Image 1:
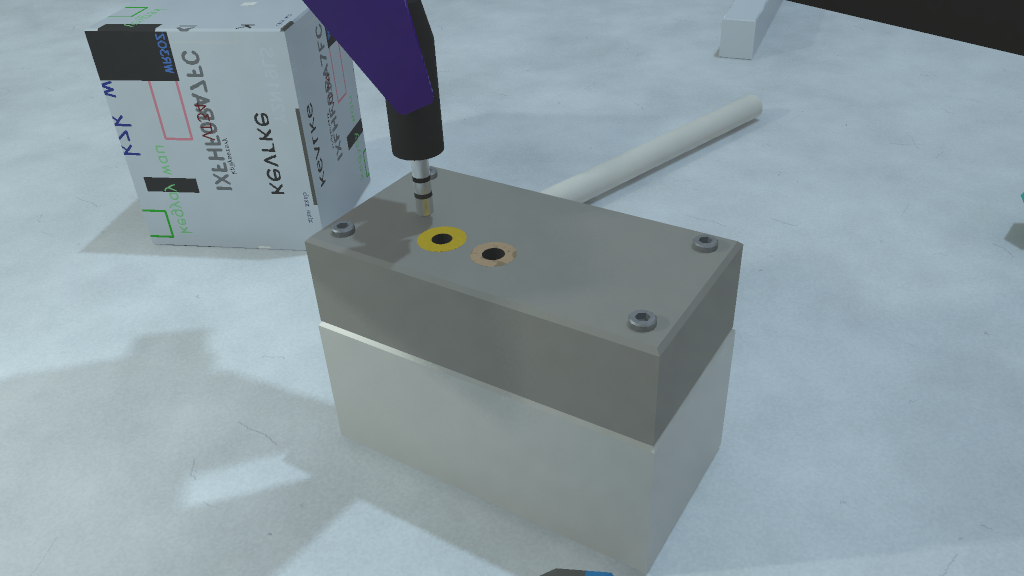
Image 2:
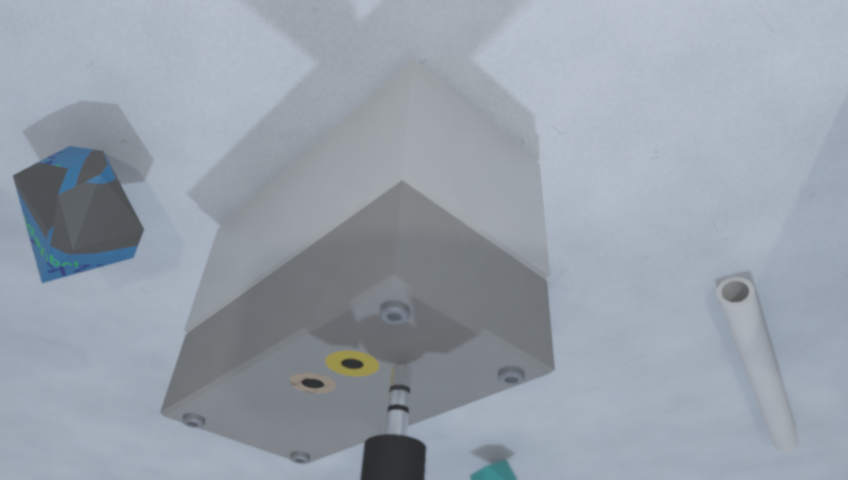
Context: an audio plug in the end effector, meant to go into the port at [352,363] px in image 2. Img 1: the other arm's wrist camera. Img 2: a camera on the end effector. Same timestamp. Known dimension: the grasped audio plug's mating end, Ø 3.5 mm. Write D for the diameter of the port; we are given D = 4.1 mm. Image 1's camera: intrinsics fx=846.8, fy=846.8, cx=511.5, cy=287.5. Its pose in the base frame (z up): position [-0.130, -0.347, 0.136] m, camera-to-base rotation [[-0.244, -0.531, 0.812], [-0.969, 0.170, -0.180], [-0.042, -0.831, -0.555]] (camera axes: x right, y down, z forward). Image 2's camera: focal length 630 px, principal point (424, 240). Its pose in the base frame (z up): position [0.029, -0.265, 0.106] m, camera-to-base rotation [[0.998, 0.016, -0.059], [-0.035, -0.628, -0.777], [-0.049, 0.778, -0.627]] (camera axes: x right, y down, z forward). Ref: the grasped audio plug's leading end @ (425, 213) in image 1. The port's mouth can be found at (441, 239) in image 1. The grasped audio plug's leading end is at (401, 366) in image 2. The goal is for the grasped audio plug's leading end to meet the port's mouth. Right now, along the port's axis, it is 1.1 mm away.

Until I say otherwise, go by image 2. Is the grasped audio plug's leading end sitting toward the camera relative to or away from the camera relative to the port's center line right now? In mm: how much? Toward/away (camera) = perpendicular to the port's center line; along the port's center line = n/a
2.9 mm toward
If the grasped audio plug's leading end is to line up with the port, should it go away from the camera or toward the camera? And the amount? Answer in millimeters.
2.9 mm away
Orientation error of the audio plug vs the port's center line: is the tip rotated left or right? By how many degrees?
0°
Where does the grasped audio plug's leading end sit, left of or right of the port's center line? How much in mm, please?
8.6 mm right
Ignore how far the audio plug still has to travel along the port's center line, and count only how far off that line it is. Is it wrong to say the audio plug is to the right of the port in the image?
No
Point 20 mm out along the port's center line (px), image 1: (432, 142)
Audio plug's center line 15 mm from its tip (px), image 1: (417, 144)
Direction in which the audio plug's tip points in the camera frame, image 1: [0.04, 0.83, 0.56]
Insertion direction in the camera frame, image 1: [0.04, 0.83, 0.56]
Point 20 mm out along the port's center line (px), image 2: (336, 478)
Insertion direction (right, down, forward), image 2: [0.05, -0.78, 0.63]
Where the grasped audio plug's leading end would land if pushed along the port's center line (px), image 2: (402, 360)
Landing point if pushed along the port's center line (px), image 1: (426, 218)
